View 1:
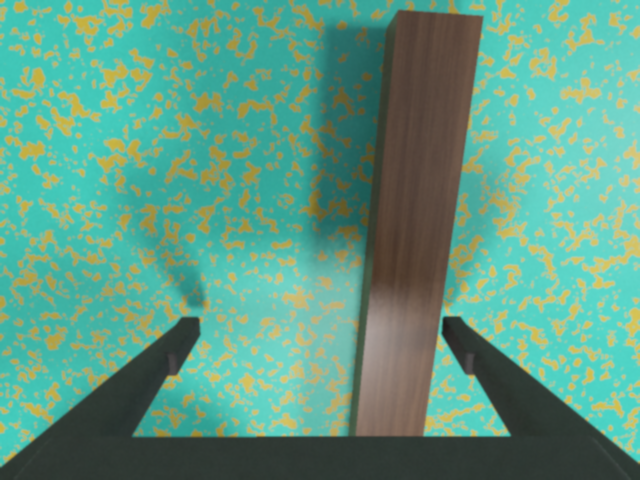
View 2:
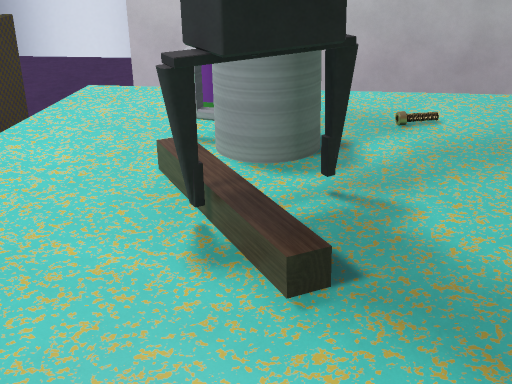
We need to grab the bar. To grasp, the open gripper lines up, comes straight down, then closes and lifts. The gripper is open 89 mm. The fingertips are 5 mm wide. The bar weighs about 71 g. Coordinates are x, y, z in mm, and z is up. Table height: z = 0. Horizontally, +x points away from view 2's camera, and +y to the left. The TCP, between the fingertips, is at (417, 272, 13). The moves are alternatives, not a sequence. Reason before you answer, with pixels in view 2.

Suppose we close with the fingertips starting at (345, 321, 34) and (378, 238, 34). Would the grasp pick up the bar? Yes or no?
Open fingertips: (174, 204) and (325, 178)
Their height above the table: 34 mm
Way in: clear.
Between the pads: nothing. They close 11 mm short of it.
Answer: No

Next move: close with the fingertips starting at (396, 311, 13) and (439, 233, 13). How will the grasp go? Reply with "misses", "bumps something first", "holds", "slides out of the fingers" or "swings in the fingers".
Open fingertips: (202, 203) and (323, 175)
Their height above the table: 13 mm
Way in: clear.
The fingers overlap it by 10 mm from their tips.
Width at the pads: 24 mm
Once gripped, the pads press on it head-on.
Weight: about 71 g
Center of mass: (226, 199), 1 mm horizontally from the middle of where it's gripped
The pads can hold that.
Answer: holds

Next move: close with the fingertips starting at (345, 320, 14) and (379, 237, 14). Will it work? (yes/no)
Open fingertips: (178, 239) and (326, 210)
Their height above the table: 14 mm
Way in: clear.
The fingers overlap it by 9 mm from their tips.
Width at the pads: 24 mm
Once gripped, the pads press on it head-on.
Weight: about 71 g
Center of mass: (226, 199), 47 mm horizontally from the middle of where it's gripped
The pads can hold that.
Answer: yes
